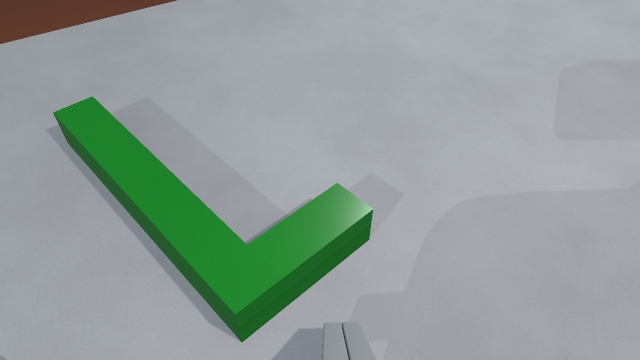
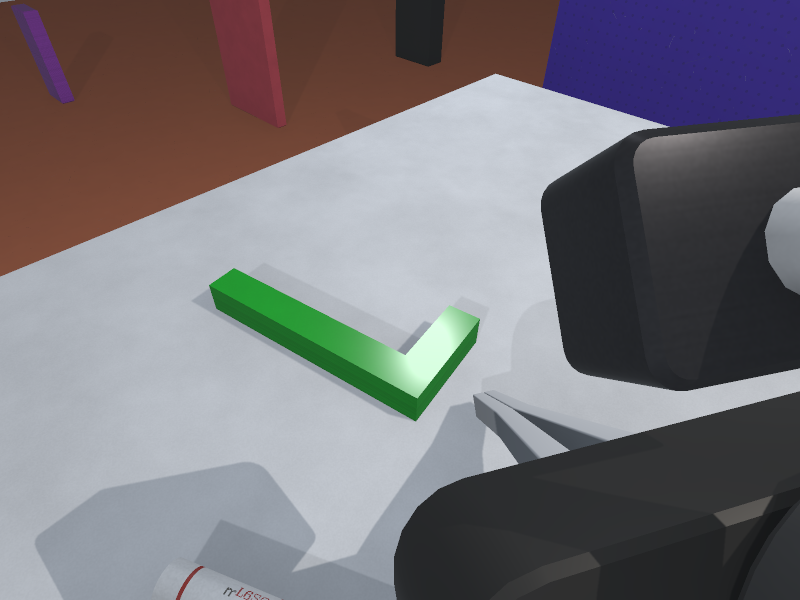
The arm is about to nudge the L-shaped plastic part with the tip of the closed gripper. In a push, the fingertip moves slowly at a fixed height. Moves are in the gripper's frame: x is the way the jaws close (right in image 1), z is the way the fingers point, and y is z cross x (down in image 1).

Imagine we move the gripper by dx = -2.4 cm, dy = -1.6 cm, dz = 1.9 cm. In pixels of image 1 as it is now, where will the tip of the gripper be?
(262, 270)

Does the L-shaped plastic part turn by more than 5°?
No.
